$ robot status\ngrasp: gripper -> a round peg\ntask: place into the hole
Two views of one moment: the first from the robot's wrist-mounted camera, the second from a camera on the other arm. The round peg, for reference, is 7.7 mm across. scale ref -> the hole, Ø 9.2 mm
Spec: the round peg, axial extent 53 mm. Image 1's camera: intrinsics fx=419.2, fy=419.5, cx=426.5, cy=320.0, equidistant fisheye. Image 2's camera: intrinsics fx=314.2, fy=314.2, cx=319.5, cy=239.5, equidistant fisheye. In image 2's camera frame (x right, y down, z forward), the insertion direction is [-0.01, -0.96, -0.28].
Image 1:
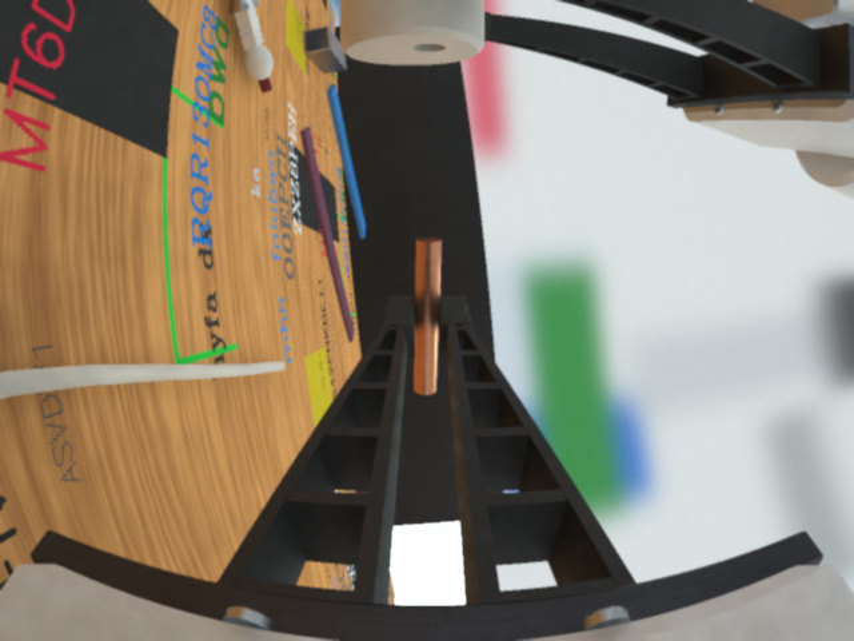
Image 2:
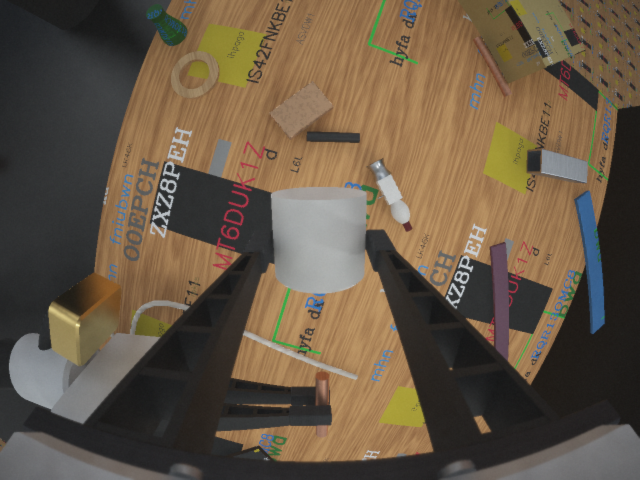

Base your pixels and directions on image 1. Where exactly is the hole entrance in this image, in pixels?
x=429, y=47
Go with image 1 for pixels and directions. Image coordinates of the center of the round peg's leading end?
x=428, y=239
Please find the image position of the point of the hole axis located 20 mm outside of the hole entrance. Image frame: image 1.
x=429, y=114
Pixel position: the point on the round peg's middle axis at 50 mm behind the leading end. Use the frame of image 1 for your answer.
x=425, y=382
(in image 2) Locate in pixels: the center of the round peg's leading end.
x=322, y=375
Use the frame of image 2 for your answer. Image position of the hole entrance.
x=309, y=280
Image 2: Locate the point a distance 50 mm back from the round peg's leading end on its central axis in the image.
x=321, y=430
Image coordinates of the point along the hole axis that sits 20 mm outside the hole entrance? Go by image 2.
x=310, y=317
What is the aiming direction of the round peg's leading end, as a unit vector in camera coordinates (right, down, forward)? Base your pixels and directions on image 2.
[0.00, -0.95, -0.30]
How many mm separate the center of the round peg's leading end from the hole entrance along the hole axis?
57.6 mm
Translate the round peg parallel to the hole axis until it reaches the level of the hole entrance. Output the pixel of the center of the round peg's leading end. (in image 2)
x=321, y=280
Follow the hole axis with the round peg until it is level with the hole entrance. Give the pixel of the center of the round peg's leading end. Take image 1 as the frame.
x=429, y=52
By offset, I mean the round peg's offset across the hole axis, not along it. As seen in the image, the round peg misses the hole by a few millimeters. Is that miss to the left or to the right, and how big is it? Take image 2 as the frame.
To the right, 5.5 mm
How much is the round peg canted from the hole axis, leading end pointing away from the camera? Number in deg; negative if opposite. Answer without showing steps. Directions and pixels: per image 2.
-1
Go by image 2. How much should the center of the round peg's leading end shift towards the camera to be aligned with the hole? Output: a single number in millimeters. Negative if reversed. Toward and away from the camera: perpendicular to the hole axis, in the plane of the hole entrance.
0.1
